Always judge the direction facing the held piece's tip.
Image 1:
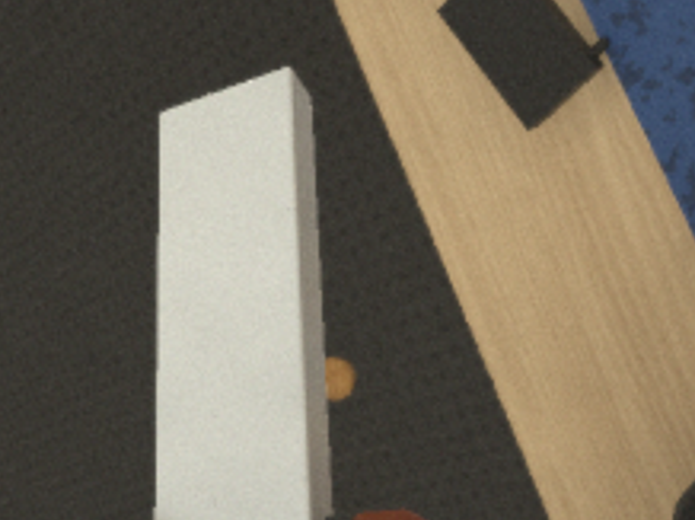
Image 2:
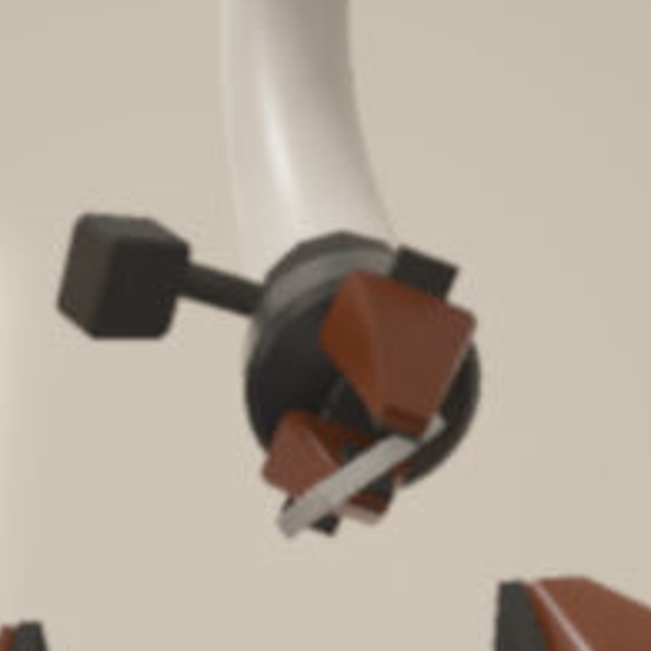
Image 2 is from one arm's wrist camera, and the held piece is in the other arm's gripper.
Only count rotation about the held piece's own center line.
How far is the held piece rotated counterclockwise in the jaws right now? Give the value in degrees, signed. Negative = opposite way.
-25

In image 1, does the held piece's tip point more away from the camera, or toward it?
Away
